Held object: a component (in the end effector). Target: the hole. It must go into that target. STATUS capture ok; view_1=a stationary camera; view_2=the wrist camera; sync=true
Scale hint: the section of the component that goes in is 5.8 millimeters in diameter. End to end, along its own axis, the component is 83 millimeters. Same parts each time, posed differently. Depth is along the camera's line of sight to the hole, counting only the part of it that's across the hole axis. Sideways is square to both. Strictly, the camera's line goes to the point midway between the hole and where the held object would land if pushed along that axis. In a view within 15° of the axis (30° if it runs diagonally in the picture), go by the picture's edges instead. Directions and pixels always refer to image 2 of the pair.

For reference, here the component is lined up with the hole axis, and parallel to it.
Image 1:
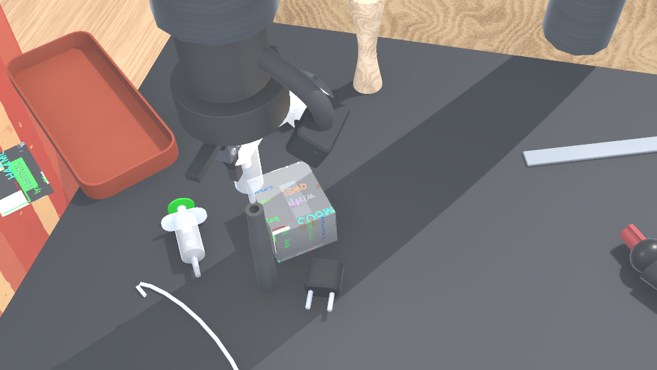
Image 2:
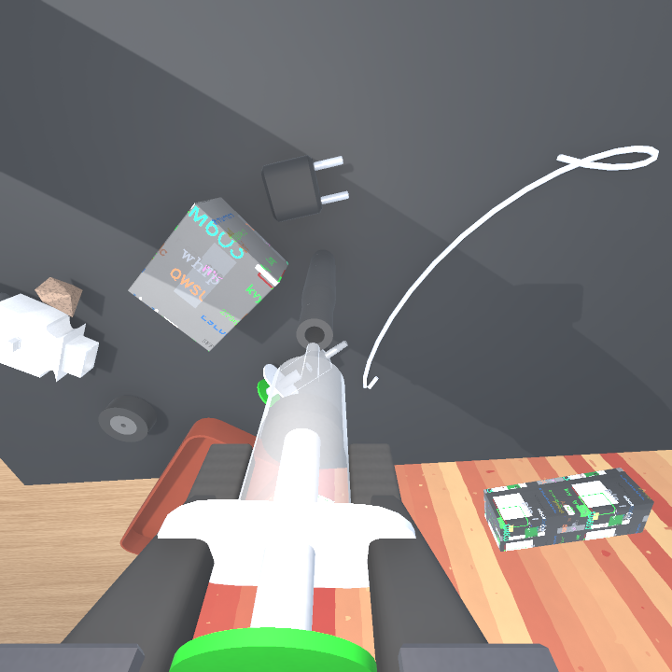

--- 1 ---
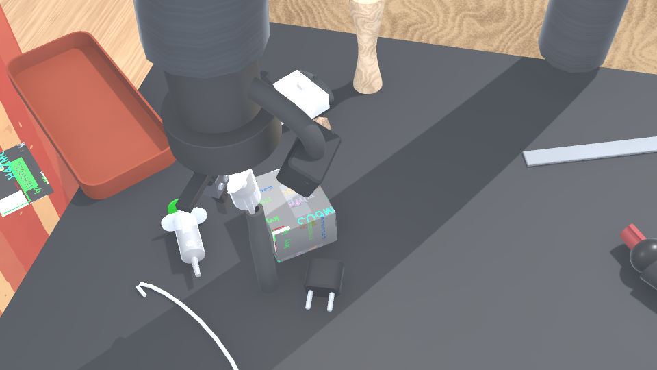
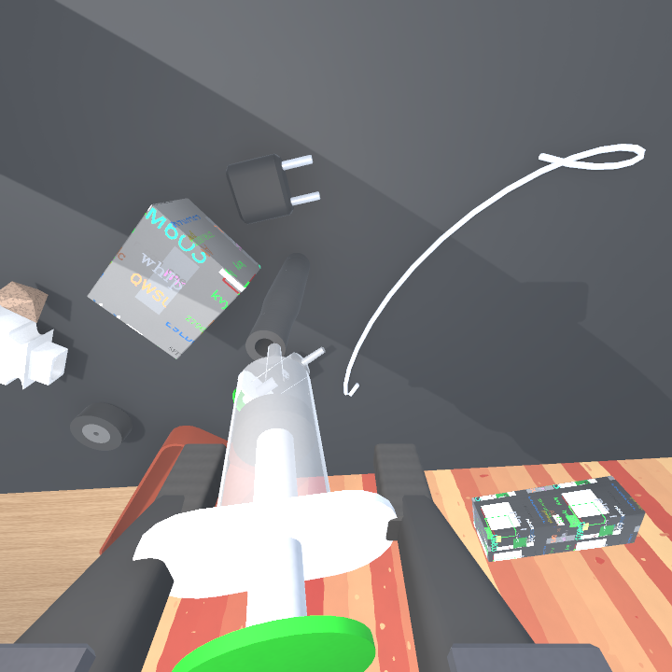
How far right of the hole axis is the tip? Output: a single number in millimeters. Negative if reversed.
3.1

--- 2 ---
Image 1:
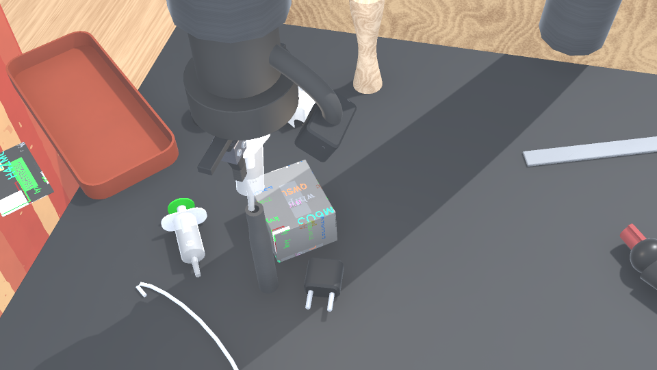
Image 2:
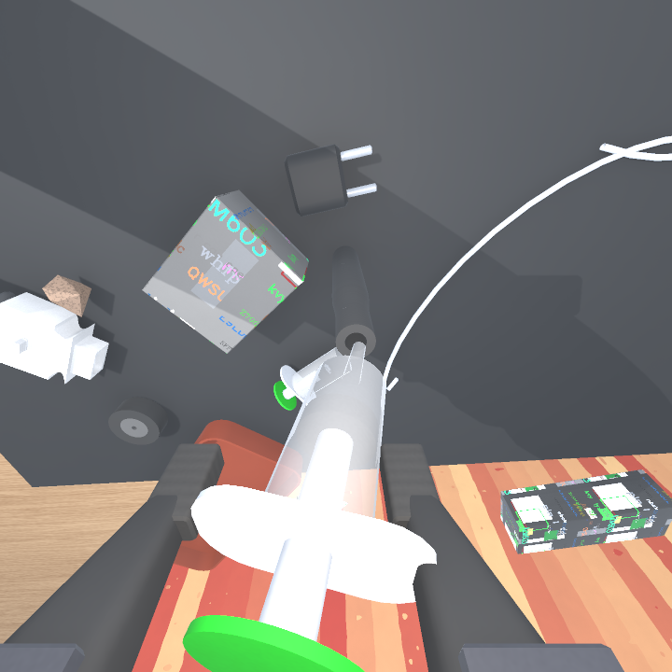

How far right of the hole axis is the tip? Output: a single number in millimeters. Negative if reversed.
1.0
